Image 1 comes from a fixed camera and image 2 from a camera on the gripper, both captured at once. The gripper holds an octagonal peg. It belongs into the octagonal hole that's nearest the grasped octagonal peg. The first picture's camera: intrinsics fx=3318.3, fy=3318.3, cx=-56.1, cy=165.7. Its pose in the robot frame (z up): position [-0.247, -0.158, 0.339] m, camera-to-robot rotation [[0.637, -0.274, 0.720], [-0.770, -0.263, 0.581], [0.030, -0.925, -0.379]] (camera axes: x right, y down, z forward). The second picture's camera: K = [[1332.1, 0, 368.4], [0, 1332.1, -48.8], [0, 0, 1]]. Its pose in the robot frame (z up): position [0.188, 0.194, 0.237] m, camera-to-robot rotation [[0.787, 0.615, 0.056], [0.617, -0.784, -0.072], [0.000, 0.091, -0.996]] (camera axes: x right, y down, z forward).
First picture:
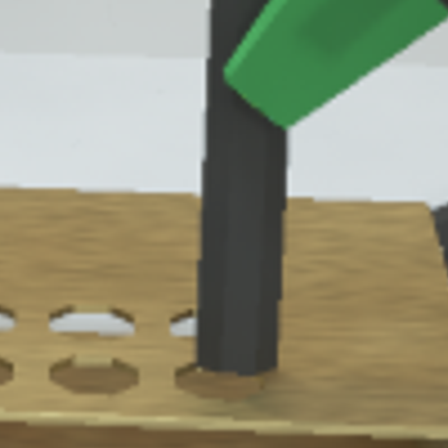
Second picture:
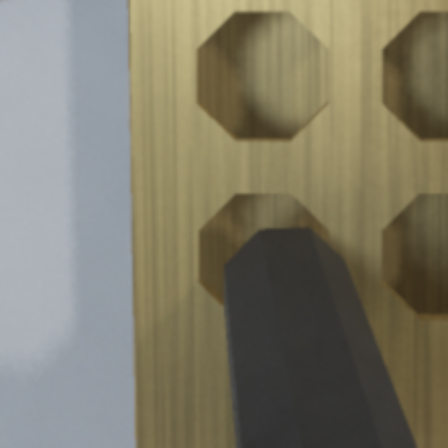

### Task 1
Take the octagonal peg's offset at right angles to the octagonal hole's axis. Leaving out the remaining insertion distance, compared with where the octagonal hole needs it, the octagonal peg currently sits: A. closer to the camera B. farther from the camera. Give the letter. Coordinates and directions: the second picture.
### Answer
B
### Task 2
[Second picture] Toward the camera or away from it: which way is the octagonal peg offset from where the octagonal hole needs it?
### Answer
Away
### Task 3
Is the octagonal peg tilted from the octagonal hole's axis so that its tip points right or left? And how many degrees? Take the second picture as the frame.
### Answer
8 degrees left
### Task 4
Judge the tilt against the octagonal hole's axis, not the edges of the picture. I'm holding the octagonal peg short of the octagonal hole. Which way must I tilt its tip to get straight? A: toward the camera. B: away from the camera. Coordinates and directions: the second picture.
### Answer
A
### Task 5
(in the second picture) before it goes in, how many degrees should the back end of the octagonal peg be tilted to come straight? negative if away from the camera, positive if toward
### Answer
-2°
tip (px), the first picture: (235, 362)
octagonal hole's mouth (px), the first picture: (218, 380)
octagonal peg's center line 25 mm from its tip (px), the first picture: (241, 230)
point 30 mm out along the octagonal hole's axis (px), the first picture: (229, 229)
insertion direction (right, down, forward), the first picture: [-0.03, 0.93, 0.38]
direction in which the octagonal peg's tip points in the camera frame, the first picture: [-0.02, 0.97, 0.25]
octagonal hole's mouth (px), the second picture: (263, 256)
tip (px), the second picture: (284, 287)
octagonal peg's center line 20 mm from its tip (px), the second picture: (298, 347)
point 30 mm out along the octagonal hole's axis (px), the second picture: (240, 350)
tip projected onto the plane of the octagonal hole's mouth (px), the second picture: (286, 280)
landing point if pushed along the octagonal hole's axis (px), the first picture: (234, 374)
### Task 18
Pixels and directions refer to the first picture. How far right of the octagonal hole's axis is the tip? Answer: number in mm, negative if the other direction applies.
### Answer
+2.8
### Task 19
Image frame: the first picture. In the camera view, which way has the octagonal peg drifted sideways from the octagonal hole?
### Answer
To the right
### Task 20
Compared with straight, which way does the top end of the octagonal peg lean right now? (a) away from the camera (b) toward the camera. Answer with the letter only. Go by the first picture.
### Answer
a
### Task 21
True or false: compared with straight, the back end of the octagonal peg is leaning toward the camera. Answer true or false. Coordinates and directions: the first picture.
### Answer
false
